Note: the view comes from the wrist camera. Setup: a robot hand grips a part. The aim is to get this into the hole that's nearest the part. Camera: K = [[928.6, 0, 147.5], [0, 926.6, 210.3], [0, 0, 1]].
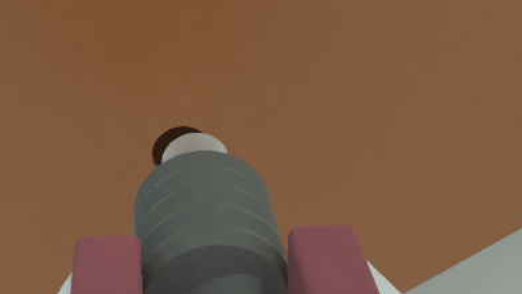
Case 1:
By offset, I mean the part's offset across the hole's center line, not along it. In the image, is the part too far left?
No

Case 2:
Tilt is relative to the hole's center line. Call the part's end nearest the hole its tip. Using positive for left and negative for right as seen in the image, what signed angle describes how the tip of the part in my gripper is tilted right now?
-2°

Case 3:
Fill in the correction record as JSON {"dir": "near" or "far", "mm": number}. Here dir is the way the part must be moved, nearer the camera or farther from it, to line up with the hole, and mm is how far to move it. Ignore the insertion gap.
{"dir": "far", "mm": 7.6}

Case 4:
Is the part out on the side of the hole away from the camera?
No
